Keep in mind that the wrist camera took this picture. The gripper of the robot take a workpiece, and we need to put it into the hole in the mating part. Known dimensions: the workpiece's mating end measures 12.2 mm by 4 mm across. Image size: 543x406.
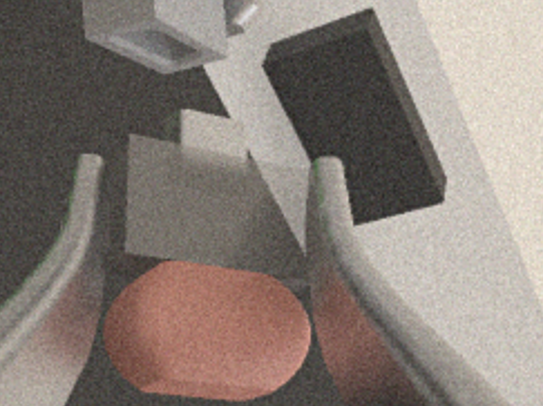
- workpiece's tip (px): x=209, y=120
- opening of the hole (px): x=160, y=48
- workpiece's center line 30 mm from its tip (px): x=207, y=328
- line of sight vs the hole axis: 71°
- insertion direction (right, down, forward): [-0.09, -0.99, 0.12]
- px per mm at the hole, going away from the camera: 3.0
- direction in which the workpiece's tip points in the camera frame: [0.01, -0.96, 0.29]
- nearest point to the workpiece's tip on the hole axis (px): x=161, y=58
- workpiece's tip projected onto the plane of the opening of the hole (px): x=208, y=112
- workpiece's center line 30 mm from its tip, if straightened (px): x=229, y=333
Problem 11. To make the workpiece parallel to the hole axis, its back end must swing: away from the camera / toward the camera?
away
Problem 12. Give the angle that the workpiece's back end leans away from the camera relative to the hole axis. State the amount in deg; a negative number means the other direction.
-10
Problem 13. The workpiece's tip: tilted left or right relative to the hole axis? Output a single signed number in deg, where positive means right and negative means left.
6
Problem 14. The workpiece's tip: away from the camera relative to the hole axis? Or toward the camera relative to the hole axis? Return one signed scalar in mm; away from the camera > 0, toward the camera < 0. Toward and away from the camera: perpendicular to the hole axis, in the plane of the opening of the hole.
28.8
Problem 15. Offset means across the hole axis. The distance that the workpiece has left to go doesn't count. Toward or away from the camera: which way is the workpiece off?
Away from the camera
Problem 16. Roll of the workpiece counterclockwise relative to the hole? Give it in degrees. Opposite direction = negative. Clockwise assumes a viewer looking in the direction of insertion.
35
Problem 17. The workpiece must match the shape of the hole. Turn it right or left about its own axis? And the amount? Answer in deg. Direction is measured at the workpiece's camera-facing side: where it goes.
right, 35°
